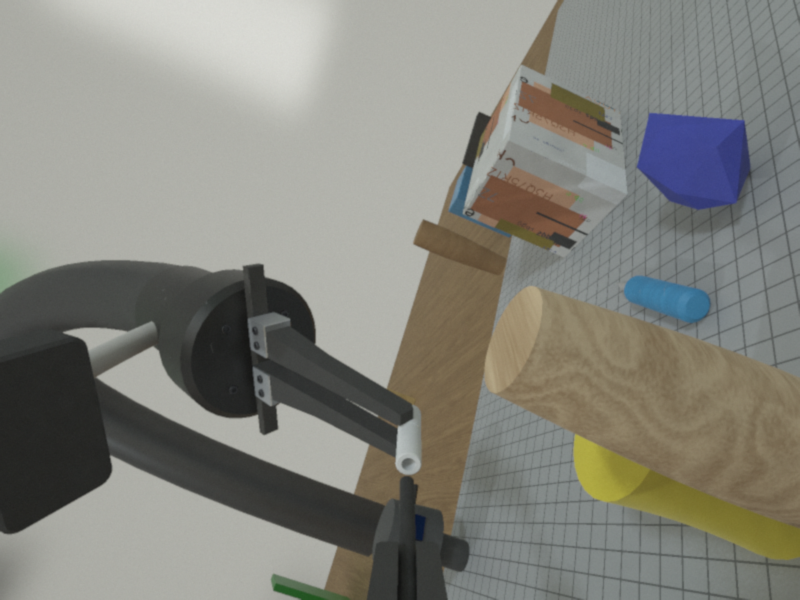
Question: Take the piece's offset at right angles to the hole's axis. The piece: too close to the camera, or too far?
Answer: Too close
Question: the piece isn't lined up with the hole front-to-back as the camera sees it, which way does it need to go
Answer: back, away from the camera
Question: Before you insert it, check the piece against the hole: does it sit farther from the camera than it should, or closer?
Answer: Closer
